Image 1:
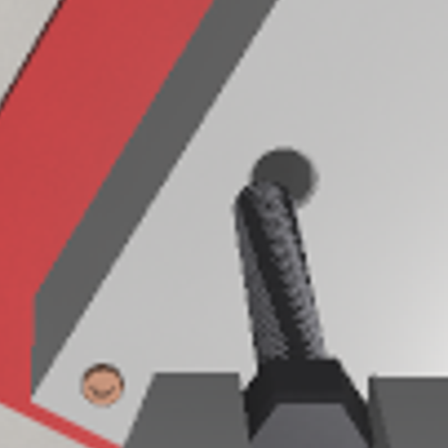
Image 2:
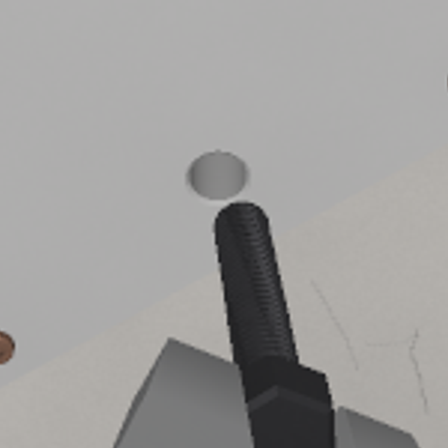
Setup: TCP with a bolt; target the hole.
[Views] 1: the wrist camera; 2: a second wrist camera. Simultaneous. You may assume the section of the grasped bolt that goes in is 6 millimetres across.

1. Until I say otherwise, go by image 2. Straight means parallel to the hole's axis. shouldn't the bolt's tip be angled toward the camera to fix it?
yes
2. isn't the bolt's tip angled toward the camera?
no
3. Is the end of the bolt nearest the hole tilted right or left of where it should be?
left
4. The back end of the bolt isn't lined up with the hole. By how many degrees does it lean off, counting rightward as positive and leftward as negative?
+4°
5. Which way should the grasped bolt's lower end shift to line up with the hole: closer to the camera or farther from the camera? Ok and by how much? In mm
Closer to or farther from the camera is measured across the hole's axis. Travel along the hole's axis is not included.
closer, 1 mm
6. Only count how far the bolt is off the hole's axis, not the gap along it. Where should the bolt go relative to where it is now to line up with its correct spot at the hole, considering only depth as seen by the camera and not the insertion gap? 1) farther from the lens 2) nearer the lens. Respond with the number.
2
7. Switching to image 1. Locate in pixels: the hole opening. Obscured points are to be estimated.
(282, 179)
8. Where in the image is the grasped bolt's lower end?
(263, 206)
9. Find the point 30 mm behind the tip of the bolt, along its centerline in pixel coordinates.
(294, 379)
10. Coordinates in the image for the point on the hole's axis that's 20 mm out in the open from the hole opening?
(306, 255)
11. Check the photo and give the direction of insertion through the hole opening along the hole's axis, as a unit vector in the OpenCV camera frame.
[0.01, -0.35, 0.94]
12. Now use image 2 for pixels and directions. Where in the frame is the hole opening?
(218, 179)
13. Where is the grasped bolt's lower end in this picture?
(240, 224)
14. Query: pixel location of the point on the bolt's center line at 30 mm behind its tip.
(269, 380)
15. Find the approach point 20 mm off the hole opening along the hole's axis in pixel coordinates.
(219, 289)
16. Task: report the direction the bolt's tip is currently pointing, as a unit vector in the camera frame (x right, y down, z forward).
[0.02, -0.47, 0.88]
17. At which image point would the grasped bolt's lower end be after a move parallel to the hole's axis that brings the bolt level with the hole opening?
(239, 187)
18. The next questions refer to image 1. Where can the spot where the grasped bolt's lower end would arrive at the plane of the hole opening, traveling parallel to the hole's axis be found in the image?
(256, 180)
